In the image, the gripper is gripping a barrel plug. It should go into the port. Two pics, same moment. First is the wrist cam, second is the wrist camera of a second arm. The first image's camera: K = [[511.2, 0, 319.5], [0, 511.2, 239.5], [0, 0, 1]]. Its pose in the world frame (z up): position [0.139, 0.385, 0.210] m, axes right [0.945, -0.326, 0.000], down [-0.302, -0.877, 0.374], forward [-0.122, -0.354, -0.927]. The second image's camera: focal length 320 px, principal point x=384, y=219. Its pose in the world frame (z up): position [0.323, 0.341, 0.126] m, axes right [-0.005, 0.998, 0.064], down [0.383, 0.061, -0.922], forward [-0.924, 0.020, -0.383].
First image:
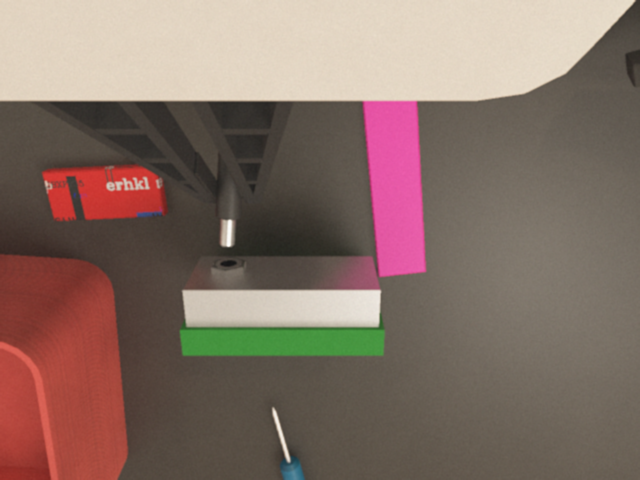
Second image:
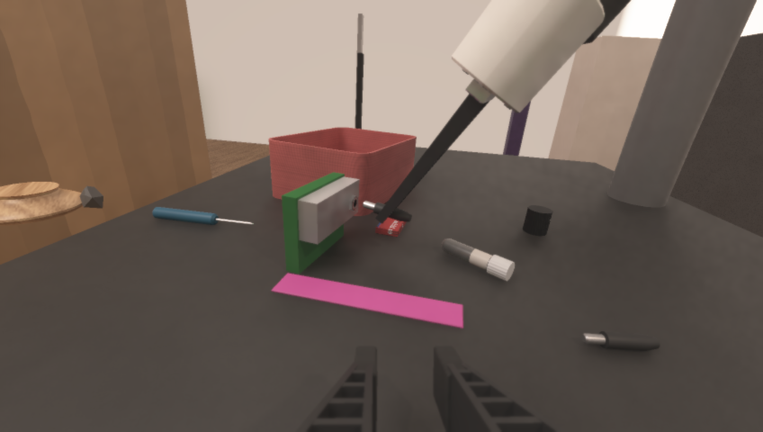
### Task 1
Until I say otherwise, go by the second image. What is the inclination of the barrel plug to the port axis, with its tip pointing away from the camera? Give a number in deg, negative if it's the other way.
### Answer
4.0
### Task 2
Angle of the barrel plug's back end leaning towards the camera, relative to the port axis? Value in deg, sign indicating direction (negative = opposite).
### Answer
4.0
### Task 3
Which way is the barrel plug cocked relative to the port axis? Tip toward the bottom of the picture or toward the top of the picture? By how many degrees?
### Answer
6.2° up
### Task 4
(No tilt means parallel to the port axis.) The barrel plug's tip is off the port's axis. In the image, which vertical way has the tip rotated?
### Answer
Up
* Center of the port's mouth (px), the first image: x=228, y=263
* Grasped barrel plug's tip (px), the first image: x=226, y=245
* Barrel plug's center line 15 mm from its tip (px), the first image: x=228, y=205
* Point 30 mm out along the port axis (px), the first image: x=222, y=184
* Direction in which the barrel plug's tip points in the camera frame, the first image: [-0.10, 0.95, 0.30]
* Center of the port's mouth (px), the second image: x=355, y=203
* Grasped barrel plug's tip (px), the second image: x=363, y=203
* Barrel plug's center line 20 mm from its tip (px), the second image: x=386, y=210
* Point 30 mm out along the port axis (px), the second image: x=390, y=209
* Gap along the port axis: 7 mm
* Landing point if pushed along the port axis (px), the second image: x=355, y=202
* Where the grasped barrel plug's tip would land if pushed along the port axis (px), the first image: x=228, y=264
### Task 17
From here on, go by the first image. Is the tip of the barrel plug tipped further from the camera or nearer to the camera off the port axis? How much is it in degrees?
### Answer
3.1° nearer
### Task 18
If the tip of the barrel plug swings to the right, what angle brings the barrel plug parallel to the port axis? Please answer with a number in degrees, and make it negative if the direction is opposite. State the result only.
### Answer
6.7
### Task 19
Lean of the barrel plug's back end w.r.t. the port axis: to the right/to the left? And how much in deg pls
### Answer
6.7° right
